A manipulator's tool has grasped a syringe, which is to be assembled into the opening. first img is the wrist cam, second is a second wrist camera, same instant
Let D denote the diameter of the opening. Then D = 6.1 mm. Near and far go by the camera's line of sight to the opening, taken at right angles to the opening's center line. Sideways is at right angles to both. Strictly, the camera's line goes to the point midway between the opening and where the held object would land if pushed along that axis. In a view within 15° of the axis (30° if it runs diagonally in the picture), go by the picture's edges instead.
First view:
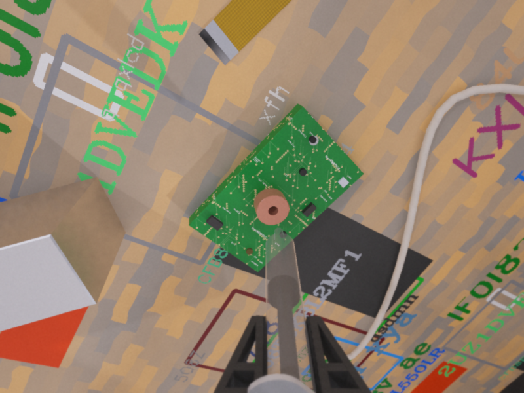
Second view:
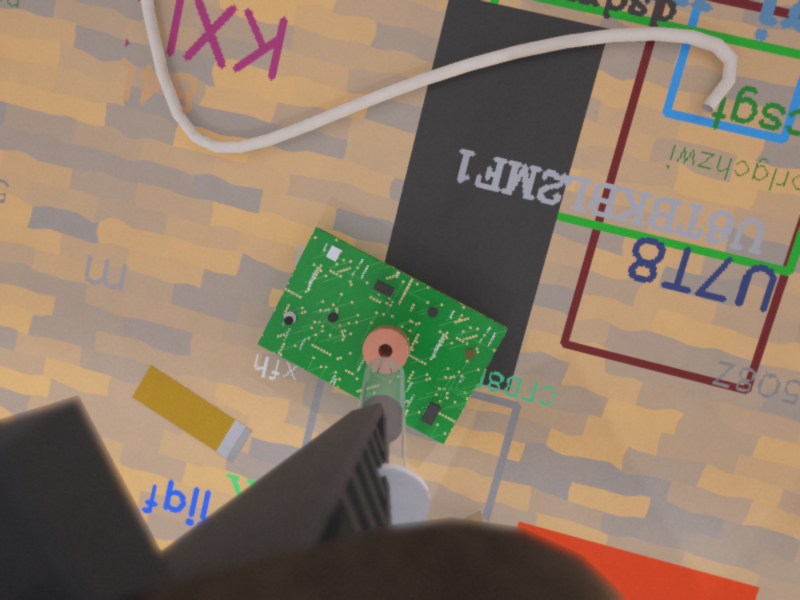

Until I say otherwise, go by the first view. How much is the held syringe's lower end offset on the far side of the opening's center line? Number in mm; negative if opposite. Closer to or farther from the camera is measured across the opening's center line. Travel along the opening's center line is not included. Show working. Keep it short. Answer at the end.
The first view: tip at (278, 231), opening at (273, 210)
The second view: tip at (385, 361), opening at (385, 351)
Let g be the gap along the axis, d the offset away from the first view's camera, and s the offset to the right in the first view
s ≈ -1.6 mm
In the first view it looks 11.0 mm out along the axis: 0.52 g + 0.86 d + 0.01 s = 11.0
In the second view it looks 3.6 mm out along the axis: 0.21 g - 0.89 d - 0.4 s = 3.6
Solving: g = 19.2 mm, d = 1.2 mm
Answer: 1.2
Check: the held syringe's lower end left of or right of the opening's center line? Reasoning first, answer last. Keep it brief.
Tip at (278, 231), opening at (273, 210)
Gap along the axis ≈ 19.2 mm
Pushed straight in, it lands at (271, 213)
Its miss has a component of 2.7 px left
Scale that way ≈ 1.7 px/mm
Offset = 2.7 / 1.7 = 1.6 mm
Answer: left
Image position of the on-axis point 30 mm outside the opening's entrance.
(285, 239)
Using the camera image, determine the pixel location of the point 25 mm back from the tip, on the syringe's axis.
(281, 260)
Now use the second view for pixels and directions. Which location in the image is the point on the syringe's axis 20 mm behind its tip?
(383, 383)
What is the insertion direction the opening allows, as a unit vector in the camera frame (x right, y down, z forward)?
[0.07, -0.08, 0.99]
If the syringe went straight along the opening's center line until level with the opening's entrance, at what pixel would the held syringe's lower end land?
(390, 352)
